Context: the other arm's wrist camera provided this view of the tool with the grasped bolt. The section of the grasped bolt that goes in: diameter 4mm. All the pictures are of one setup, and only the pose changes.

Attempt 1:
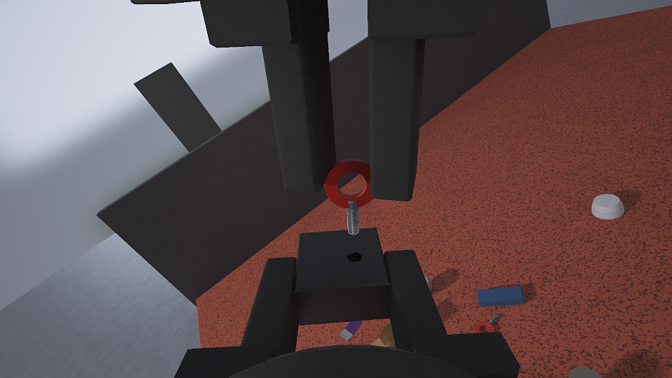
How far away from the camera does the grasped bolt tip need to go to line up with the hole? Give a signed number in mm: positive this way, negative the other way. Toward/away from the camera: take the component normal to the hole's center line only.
0.0

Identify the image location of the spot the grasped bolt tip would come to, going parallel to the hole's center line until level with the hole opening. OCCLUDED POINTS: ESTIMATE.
[354, 256]

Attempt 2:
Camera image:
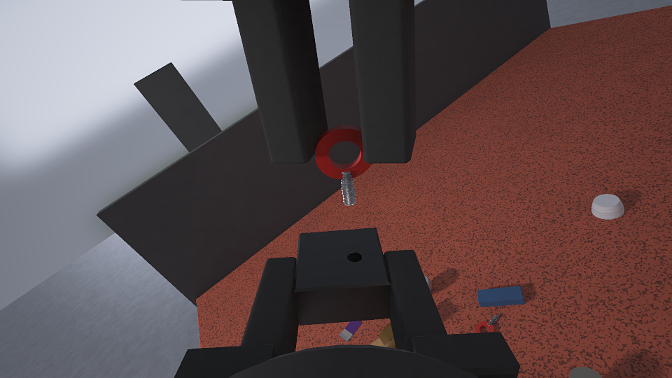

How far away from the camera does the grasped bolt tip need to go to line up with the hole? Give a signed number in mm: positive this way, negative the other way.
+1.0

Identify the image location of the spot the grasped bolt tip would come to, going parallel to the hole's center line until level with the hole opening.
[352, 258]

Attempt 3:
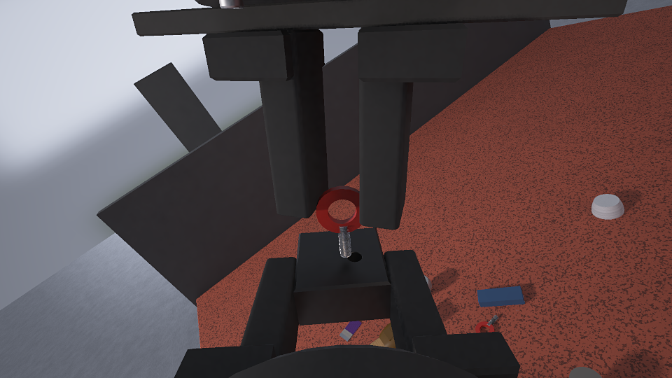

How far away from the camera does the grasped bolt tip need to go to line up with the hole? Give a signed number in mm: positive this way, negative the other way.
+1.3

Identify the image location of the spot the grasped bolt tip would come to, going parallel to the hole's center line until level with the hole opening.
[346, 259]

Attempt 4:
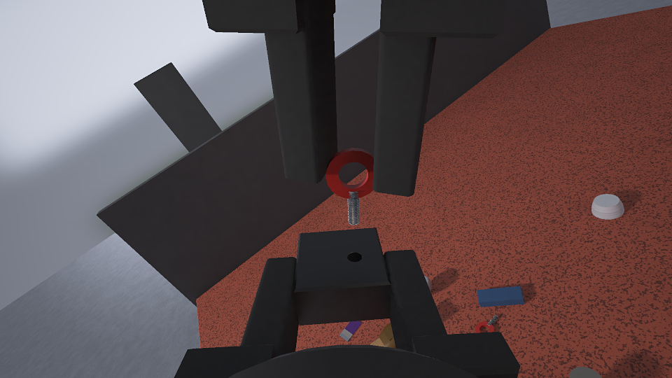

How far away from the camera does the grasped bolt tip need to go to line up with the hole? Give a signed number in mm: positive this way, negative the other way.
-1.2

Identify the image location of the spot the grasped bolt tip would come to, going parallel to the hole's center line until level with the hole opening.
[355, 254]
